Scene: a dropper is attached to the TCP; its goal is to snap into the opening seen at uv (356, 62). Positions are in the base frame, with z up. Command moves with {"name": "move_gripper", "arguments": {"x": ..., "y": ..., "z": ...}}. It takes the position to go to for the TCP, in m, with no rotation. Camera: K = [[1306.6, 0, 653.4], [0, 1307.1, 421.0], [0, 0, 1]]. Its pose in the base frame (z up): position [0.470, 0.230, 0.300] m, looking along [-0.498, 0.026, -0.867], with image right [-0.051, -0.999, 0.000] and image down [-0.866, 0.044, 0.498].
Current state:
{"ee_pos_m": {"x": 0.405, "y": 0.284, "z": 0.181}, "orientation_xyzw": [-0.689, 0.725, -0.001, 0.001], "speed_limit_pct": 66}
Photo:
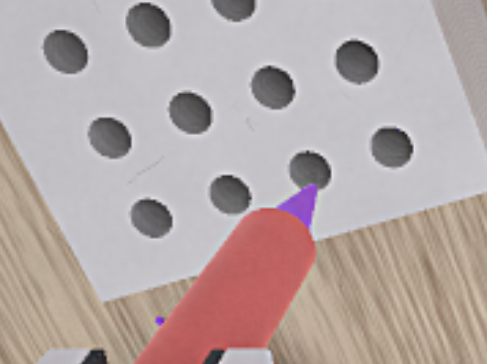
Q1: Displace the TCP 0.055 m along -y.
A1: {"name": "move_gripper", "arguments": {"x": 0.405, "y": 0.229, "z": 0.181}}
